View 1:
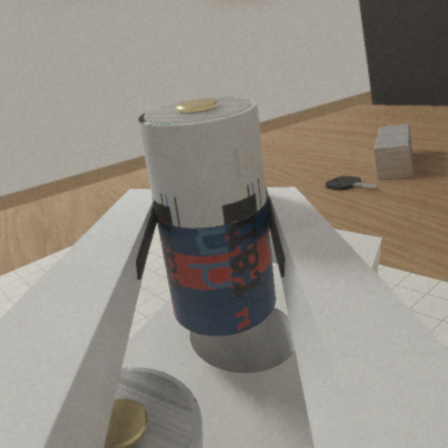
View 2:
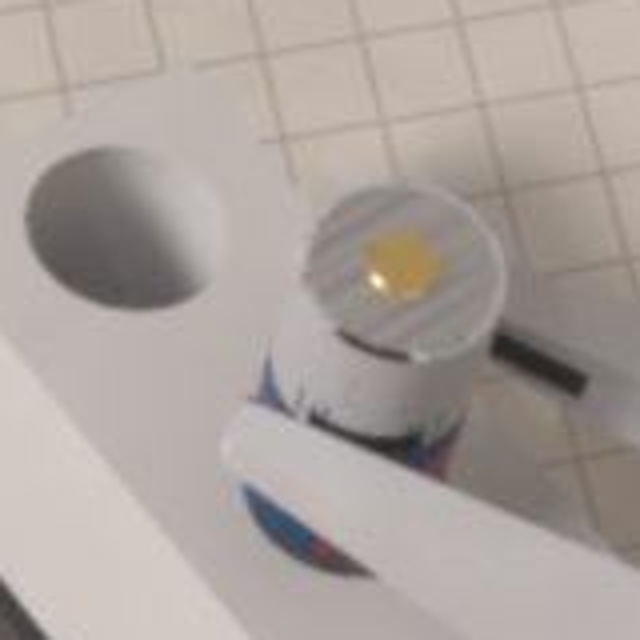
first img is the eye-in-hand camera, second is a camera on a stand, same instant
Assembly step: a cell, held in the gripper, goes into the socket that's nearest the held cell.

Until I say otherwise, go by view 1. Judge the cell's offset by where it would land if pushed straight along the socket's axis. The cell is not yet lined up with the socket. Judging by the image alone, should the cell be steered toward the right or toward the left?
Toward the right
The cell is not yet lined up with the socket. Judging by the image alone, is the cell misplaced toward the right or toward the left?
Toward the left
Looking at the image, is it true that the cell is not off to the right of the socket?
Yes
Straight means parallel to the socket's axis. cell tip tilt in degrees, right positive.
6
